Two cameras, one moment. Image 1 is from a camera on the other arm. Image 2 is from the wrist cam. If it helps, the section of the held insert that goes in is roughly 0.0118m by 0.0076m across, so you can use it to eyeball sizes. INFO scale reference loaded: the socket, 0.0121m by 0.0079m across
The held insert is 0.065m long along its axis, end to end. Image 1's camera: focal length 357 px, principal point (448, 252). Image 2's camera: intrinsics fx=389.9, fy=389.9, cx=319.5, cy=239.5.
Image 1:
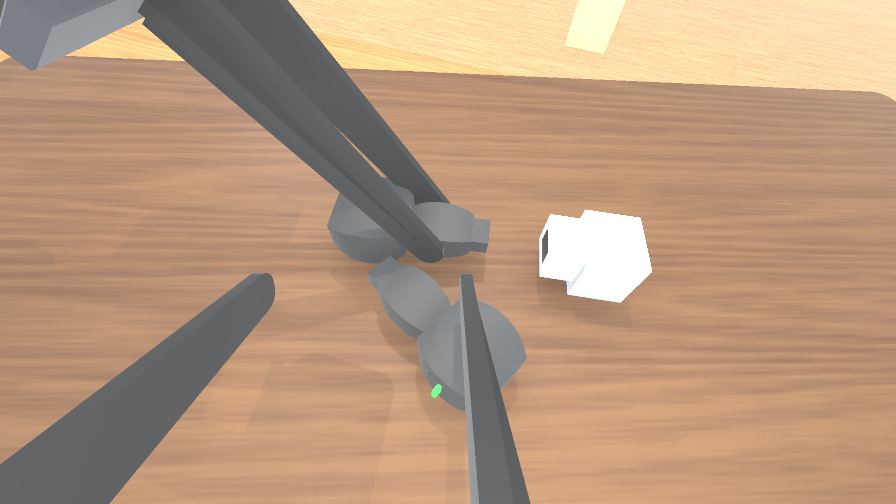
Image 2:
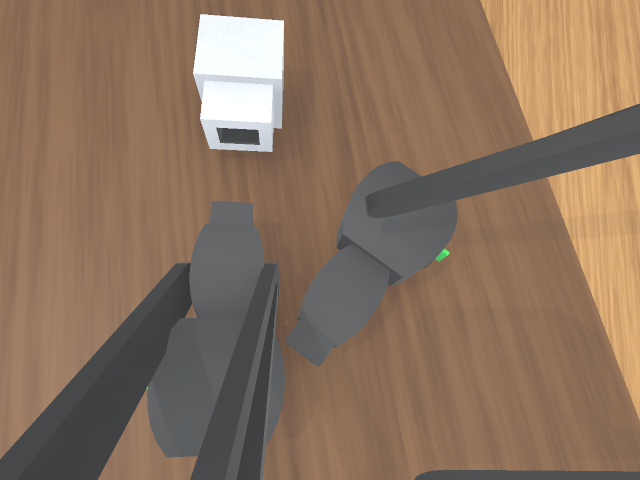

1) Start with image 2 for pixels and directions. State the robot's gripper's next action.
Roll the held insert 4.2° counterclockwise, as seen from its rear end. Then push it straight in.
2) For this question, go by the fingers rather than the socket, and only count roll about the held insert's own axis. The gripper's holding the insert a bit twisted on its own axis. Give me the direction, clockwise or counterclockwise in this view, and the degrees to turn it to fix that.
Counterclockwise, 9.5°
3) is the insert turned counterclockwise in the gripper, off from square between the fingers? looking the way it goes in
no
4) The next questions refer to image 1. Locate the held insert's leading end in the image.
(488, 236)
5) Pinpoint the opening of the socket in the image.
(544, 245)
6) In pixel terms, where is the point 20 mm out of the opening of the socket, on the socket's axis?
(497, 238)
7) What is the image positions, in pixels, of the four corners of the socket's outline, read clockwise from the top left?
(547, 228), (547, 251), (542, 262), (542, 239)
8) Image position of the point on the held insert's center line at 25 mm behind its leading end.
(429, 228)
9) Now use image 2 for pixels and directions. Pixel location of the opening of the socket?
(238, 136)
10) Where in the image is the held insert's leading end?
(233, 206)
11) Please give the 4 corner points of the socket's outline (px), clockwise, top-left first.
(217, 128), (257, 130), (258, 144), (221, 142)
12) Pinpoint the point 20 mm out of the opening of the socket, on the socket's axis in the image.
(234, 194)
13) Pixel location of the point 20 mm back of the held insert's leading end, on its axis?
(228, 272)
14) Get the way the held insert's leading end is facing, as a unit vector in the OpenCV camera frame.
[-0.01, -0.95, 0.31]
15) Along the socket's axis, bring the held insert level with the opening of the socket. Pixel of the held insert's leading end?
(238, 136)
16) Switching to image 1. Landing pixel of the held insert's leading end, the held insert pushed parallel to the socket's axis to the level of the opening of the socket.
(545, 245)
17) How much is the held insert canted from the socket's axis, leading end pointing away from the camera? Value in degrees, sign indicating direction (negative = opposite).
0.2
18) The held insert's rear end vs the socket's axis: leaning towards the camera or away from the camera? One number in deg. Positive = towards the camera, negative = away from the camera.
0.2
